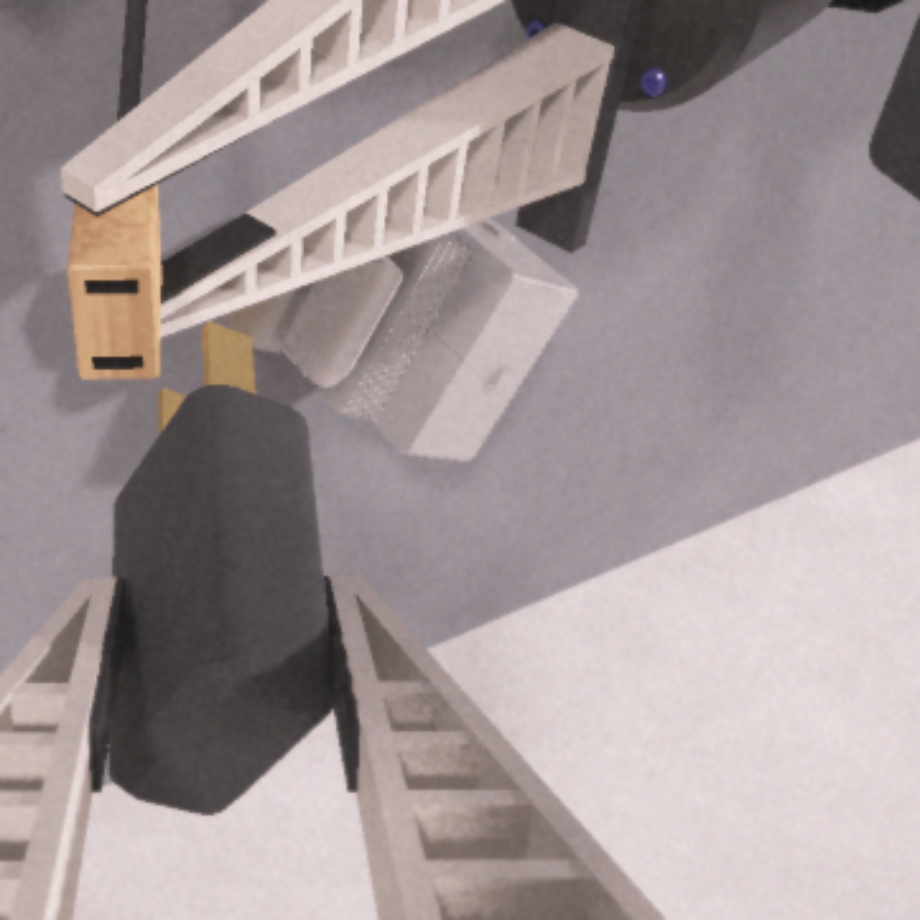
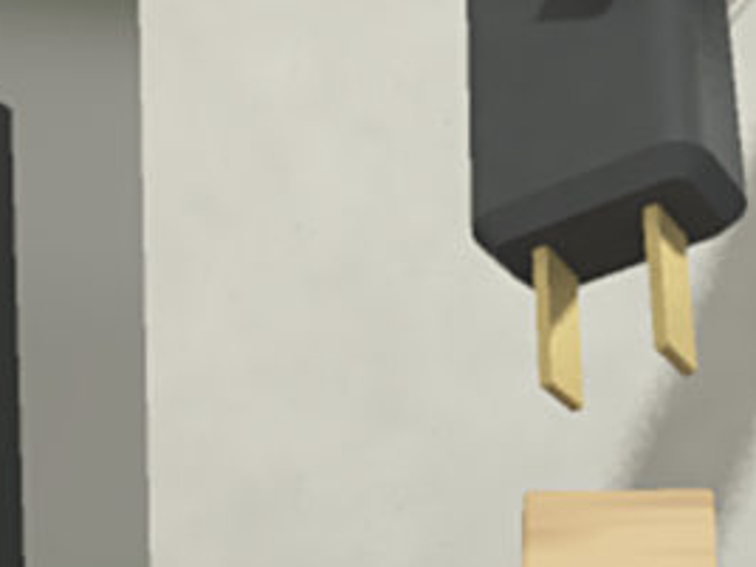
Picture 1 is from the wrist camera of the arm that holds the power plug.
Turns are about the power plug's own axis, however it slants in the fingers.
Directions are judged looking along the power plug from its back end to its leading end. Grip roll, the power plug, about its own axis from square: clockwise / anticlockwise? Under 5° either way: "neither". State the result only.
Clockwise
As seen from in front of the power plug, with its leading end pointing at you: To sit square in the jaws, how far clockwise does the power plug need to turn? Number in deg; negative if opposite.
28.5
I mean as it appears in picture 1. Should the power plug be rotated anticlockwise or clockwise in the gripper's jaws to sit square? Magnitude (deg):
Anticlockwise, 28.5°
